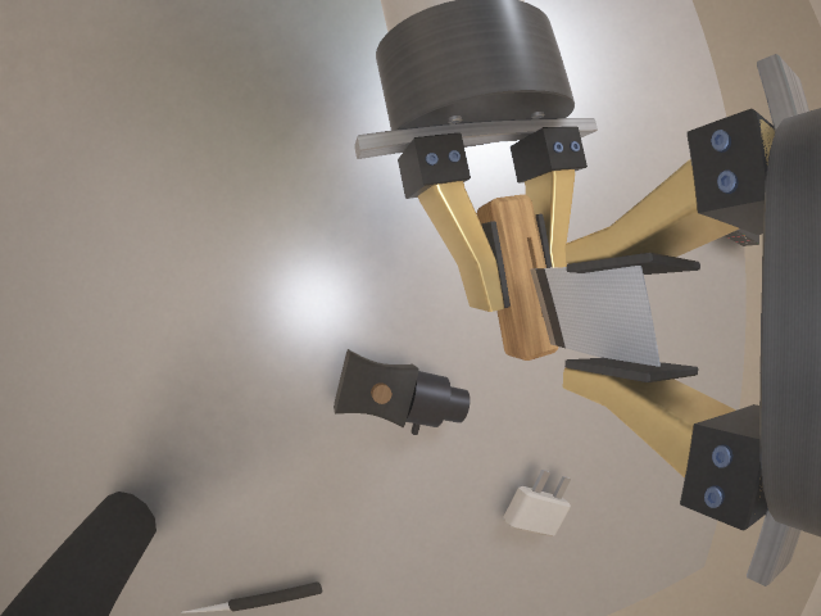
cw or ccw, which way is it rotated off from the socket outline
ccw
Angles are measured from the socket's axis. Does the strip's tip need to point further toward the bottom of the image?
Yes
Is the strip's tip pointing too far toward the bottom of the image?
No
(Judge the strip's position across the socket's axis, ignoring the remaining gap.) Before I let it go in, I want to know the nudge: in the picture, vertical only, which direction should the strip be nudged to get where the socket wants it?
Up
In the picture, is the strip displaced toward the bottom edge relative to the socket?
Yes
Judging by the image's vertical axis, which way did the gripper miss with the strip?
Down
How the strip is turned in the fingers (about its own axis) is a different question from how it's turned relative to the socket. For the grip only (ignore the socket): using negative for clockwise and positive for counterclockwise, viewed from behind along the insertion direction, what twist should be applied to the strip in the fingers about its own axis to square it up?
-21°
